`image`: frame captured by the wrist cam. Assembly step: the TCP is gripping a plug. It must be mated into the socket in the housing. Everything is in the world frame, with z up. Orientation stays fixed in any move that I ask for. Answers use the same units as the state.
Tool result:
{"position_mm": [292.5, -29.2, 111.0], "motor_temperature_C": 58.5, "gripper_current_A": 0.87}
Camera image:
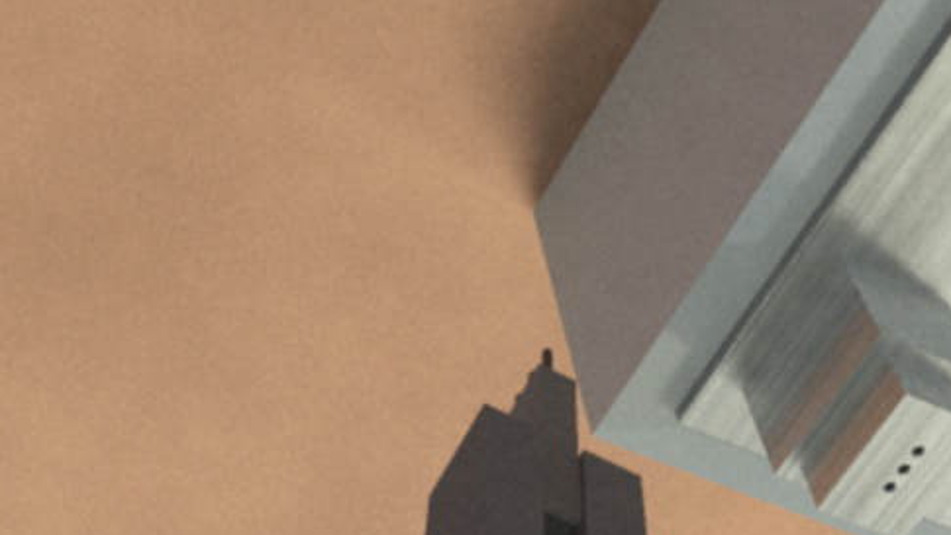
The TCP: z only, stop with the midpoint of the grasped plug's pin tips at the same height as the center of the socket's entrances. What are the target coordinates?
[292.5, -29.2, 97.6]
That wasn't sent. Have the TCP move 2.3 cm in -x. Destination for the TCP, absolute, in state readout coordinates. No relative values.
[269.5, -29.2, 111.0]
